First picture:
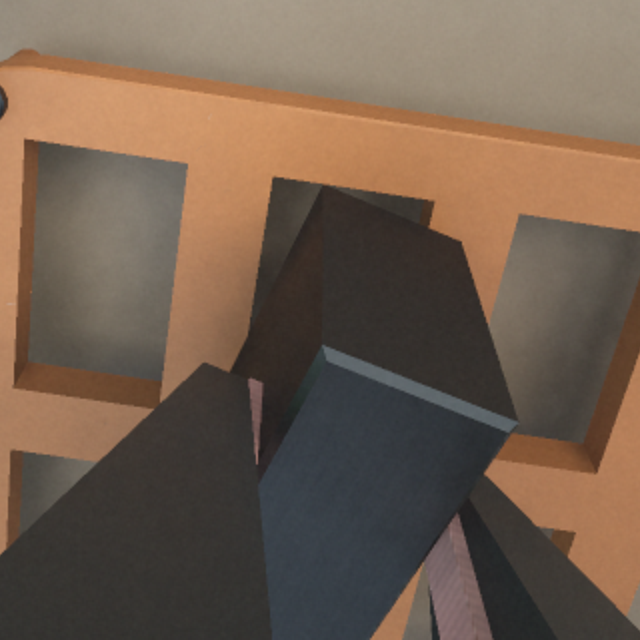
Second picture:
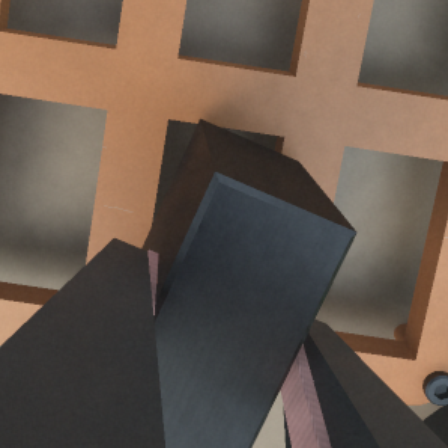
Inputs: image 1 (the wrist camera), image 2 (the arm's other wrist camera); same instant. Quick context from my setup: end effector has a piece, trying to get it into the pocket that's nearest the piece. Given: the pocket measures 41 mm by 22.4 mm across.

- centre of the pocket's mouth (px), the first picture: (328, 317)
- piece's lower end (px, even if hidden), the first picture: (332, 321)
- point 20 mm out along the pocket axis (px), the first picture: (331, 404)
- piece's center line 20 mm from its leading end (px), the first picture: (333, 413)
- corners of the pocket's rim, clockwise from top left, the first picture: (272, 176), (435, 200), (378, 442), (234, 421)
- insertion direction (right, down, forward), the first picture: [0.04, -0.35, 0.94]
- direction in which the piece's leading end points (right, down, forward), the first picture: [0.05, -0.37, 0.93]
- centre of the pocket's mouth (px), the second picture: (209, 230)
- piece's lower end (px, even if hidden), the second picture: (207, 230)
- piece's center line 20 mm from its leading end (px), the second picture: (215, 275)
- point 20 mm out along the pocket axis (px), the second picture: (215, 277)
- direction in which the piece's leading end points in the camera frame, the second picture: [-0.01, -0.12, 0.99]
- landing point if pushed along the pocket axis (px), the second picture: (206, 229)
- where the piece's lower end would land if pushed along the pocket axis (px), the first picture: (331, 318)
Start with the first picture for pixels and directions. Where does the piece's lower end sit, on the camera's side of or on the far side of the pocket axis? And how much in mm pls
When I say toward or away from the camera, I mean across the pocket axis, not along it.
0.3 mm to the far side
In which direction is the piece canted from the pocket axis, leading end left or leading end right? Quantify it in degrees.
1° right
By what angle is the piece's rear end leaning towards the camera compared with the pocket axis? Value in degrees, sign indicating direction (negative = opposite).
-1
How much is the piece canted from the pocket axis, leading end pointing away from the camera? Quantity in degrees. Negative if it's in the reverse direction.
-1
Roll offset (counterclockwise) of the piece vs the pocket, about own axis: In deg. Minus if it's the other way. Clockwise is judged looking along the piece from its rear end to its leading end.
-15
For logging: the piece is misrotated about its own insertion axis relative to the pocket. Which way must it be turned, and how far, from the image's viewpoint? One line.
counterclockwise 15 degrees
